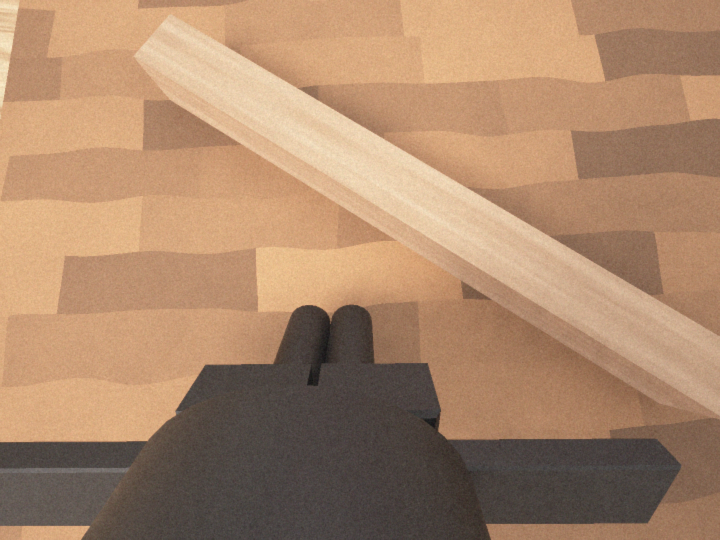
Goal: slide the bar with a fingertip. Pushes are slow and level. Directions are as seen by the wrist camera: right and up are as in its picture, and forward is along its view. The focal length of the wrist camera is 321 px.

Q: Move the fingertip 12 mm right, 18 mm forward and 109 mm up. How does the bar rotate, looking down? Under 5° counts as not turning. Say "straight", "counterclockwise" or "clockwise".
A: clockwise
